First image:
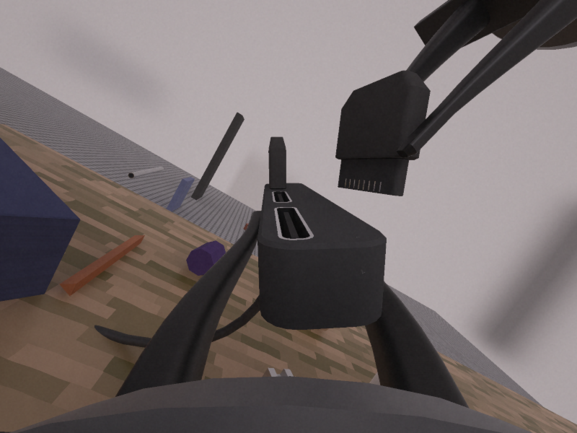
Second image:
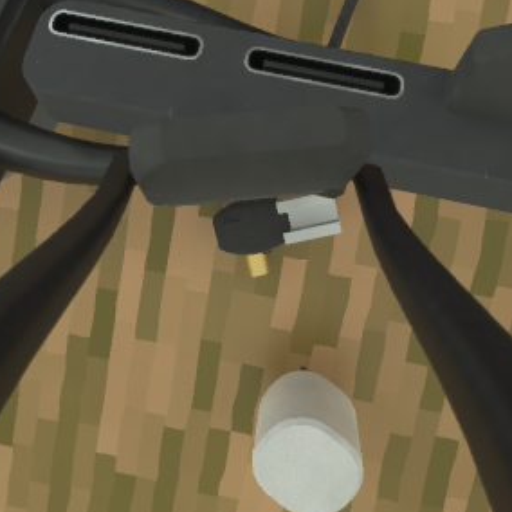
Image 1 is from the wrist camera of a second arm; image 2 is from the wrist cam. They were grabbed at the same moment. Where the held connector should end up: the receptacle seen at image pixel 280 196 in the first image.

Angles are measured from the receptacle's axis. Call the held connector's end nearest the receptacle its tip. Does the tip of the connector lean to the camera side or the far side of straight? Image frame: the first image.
It leans to the camera side, by 3°.
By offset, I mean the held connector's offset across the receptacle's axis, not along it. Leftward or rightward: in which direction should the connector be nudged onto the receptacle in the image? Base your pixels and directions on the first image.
Leftward
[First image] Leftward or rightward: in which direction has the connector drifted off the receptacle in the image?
Rightward
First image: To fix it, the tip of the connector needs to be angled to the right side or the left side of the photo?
It needs to be angled to the right side.
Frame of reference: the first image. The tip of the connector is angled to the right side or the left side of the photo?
It is angled to the left side.
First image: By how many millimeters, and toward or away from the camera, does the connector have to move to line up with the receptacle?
5.1 mm away from the camera.
